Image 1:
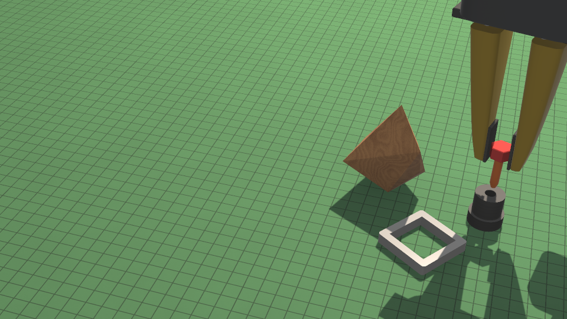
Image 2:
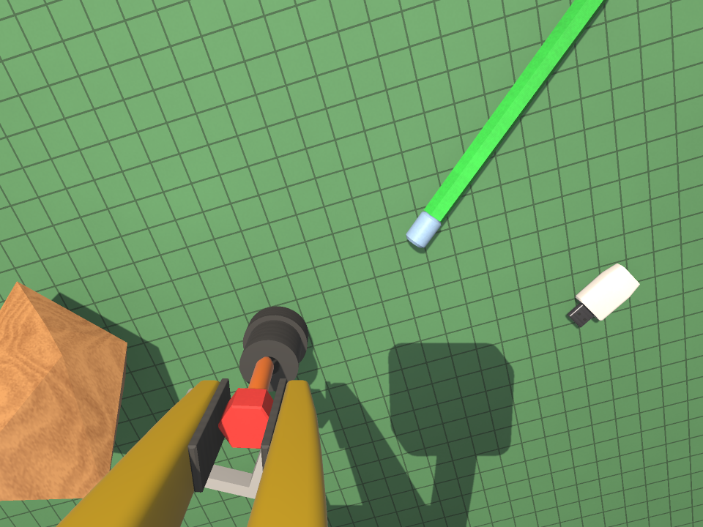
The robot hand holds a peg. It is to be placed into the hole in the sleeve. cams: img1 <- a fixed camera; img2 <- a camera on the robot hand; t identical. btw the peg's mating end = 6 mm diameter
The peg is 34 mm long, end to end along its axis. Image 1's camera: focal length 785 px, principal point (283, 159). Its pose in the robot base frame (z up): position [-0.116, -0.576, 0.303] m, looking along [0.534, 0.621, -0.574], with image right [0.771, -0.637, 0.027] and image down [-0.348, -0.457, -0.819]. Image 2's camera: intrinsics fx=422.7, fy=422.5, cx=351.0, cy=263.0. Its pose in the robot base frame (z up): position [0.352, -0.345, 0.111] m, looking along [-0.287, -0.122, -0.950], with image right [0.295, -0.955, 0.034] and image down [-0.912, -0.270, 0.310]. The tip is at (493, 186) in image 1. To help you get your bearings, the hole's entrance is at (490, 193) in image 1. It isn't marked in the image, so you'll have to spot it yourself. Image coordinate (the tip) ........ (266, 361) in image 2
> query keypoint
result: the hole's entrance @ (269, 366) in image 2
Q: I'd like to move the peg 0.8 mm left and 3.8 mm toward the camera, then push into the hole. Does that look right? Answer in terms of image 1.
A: Yes. It's already straight, so go ahead.
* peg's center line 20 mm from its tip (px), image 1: (498, 162)
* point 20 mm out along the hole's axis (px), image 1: (495, 169)
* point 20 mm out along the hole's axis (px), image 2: (258, 402)
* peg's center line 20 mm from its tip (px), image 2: (255, 397)
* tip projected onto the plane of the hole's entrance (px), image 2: (267, 356)
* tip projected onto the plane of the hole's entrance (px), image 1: (492, 190)

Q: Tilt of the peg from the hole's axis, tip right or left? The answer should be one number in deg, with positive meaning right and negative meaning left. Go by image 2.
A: 0

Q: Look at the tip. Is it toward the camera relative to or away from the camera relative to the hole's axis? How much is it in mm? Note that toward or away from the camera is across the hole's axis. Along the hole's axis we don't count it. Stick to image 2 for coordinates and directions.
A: toward, 3.7 mm

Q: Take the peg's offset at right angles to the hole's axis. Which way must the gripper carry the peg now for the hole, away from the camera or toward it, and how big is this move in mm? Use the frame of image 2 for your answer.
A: Away from the camera, 3.7 mm.
